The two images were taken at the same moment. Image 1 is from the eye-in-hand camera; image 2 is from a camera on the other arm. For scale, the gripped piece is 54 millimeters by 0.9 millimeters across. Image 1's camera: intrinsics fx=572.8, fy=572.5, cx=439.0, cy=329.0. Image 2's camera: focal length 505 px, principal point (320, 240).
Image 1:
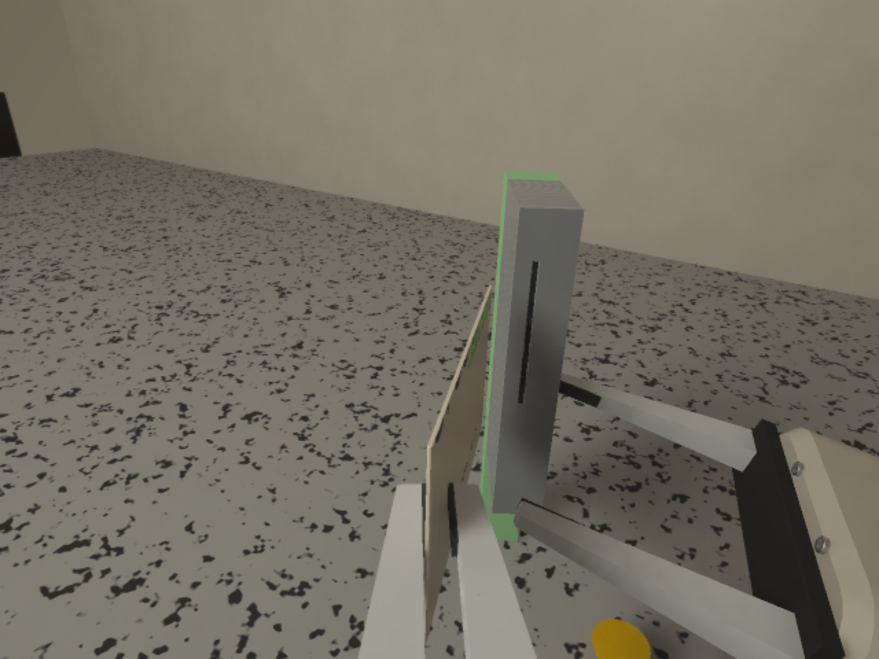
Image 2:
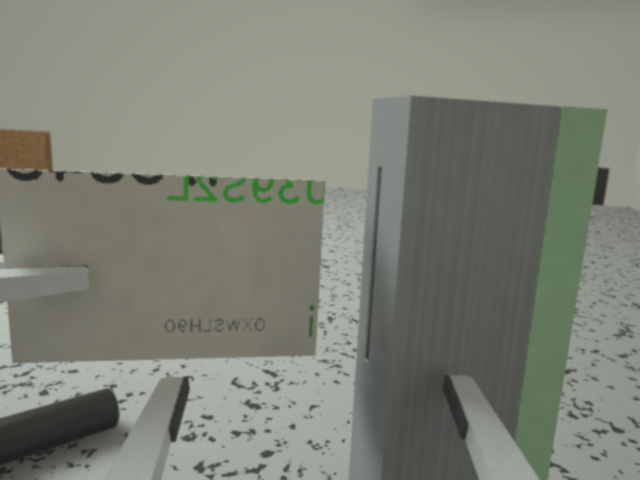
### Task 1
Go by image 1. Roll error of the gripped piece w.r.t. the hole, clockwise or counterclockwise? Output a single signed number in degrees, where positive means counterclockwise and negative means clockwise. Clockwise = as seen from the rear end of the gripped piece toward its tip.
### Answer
0.0
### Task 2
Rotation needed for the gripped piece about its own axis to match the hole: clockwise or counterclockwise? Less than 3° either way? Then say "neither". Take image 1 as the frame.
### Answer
neither
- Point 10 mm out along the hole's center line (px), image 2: (339, 270)
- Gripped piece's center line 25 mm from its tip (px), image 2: (235, 270)
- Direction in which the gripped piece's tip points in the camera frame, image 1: [0.21, -0.41, 0.89]
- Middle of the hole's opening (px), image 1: (527, 337)
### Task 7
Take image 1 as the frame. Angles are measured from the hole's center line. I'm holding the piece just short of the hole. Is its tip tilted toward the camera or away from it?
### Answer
Away from the camera.
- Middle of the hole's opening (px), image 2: (372, 267)
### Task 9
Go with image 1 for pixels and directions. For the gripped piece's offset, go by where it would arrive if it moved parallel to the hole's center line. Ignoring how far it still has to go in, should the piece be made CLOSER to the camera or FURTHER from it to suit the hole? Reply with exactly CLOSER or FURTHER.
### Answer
CLOSER
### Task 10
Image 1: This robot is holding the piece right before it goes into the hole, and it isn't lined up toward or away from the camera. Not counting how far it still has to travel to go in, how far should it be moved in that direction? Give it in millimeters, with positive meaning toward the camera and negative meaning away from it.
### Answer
+1 mm
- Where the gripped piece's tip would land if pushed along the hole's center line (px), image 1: (483, 347)
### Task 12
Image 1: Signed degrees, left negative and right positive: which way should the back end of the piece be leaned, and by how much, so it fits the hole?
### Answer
+10.3°
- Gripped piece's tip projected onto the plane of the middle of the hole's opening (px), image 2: (350, 269)
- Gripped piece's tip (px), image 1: (485, 360)
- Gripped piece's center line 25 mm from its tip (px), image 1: (473, 399)
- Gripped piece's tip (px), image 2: (320, 271)
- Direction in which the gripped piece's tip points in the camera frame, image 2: [0.98, 0.02, 0.17]
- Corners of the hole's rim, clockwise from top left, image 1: (533, 263), (538, 263), (523, 402), (518, 402)
